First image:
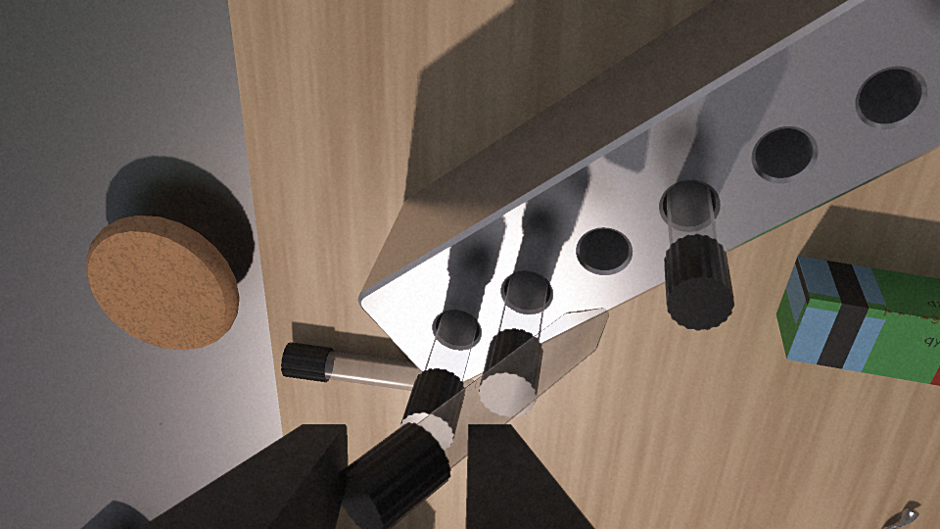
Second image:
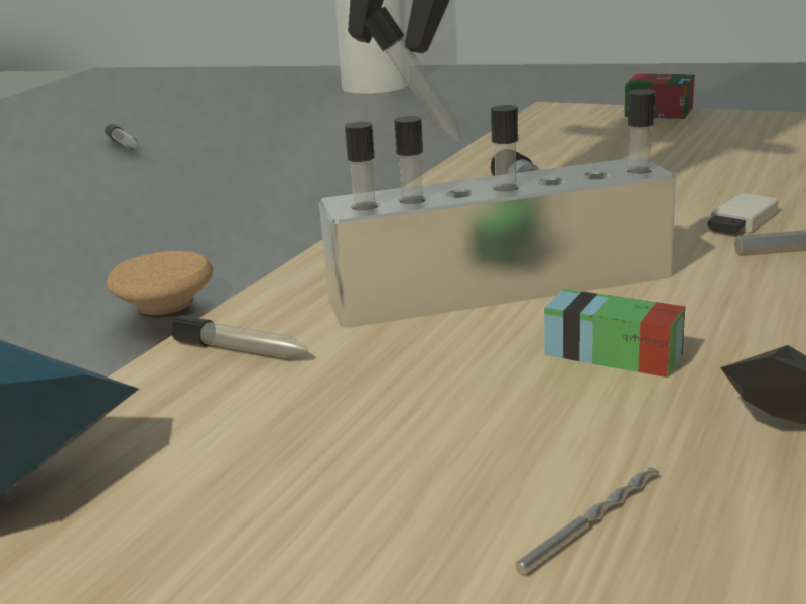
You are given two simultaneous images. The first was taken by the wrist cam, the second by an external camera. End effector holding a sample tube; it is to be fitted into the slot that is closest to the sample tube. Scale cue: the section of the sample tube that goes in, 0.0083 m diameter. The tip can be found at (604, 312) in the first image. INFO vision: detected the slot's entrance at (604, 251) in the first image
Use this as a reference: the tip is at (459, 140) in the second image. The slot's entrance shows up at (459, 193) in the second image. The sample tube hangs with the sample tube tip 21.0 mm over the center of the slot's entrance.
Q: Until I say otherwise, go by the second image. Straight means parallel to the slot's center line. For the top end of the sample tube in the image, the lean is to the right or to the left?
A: left

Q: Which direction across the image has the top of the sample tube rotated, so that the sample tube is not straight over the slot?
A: Left

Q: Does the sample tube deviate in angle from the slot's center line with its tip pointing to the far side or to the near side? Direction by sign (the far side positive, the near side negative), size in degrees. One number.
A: -12

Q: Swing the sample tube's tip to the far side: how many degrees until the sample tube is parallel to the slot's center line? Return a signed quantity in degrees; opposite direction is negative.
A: +12

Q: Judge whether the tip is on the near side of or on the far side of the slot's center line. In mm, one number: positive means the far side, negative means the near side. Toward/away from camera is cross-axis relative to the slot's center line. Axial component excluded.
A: +0.2

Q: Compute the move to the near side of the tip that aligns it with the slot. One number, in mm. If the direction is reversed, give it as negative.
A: +0.2

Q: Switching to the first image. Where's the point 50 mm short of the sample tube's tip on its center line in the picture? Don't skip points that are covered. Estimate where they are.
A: (395, 476)

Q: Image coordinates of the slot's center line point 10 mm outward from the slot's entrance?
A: (602, 279)

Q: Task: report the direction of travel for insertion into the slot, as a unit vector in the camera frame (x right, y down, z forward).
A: [0.16, -0.54, 0.83]

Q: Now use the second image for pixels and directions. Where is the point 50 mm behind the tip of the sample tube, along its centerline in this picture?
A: (384, 30)

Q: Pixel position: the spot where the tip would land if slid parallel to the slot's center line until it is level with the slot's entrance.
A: (461, 193)

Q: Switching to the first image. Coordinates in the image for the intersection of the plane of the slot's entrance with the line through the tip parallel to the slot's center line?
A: (607, 250)

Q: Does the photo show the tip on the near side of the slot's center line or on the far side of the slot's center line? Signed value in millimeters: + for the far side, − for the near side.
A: -0.4
